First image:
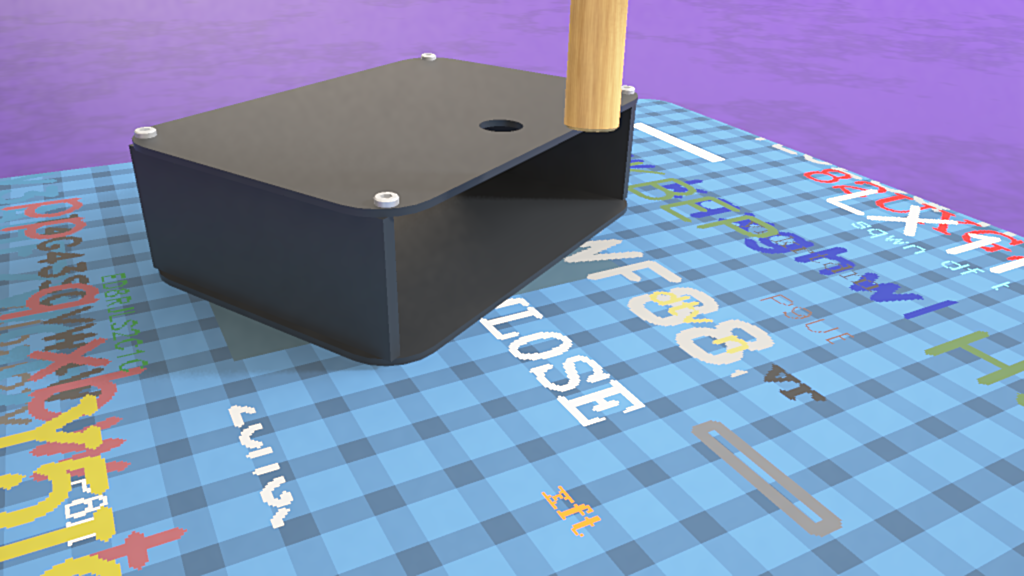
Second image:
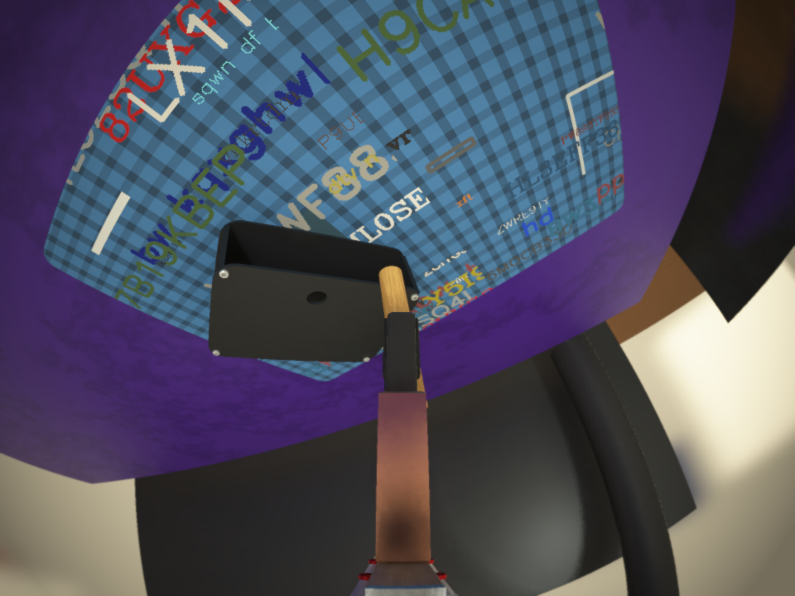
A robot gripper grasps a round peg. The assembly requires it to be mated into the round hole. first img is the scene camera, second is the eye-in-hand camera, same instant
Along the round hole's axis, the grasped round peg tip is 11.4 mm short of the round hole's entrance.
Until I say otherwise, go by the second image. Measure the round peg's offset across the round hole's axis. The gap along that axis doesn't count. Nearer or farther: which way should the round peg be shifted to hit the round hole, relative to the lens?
Farther
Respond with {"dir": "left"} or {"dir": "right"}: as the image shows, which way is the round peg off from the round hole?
{"dir": "right"}
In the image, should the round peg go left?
Yes
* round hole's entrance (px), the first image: (501, 125)
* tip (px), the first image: (591, 127)
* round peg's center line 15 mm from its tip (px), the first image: (596, 48)
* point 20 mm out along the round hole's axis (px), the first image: (502, 42)
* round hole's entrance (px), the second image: (316, 298)
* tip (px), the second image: (390, 273)
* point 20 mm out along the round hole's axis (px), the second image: (321, 329)
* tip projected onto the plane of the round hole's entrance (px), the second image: (384, 256)
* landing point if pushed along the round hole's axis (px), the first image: (587, 182)
